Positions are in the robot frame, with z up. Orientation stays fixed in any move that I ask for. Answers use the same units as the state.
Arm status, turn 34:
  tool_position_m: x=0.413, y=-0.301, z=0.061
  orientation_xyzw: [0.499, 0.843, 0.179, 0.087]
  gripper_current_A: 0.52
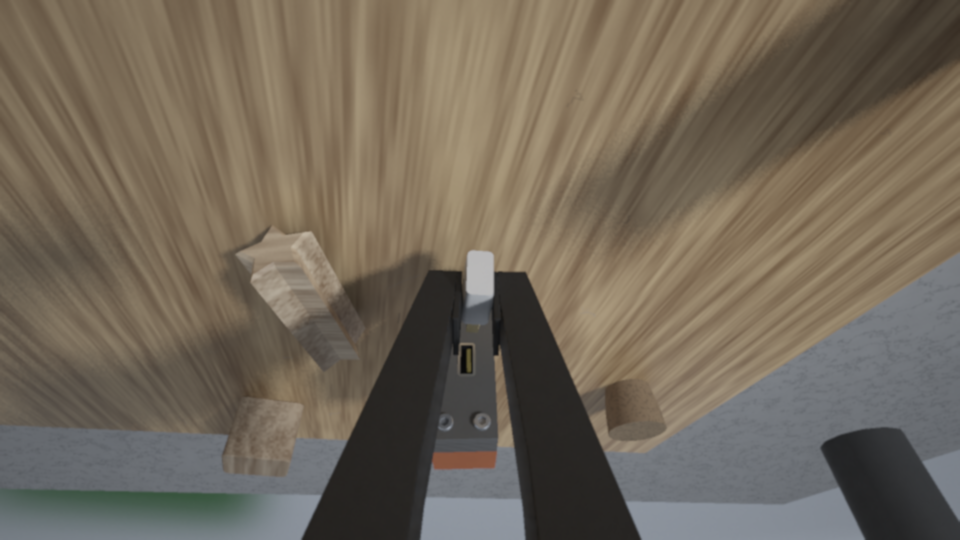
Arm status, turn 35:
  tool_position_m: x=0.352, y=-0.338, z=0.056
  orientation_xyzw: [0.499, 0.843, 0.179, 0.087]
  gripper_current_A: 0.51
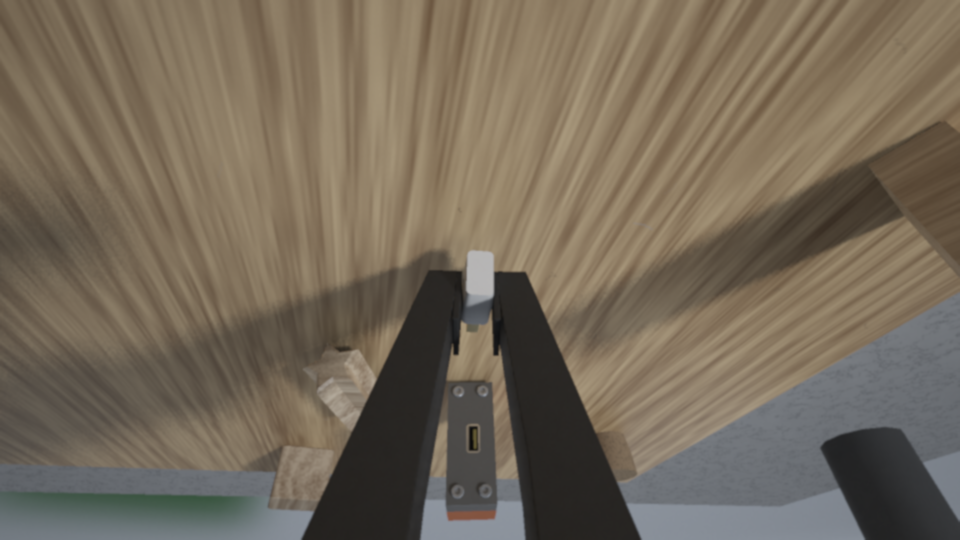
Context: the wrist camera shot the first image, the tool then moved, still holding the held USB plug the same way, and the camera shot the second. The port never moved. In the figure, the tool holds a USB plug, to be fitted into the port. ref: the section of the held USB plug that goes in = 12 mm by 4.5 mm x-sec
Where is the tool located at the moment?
x=0.352, y=-0.338, z=0.056

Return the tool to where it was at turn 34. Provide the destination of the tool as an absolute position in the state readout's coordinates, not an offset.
x=0.413, y=-0.301, z=0.061

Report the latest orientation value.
[0.499, 0.843, 0.179, 0.087]
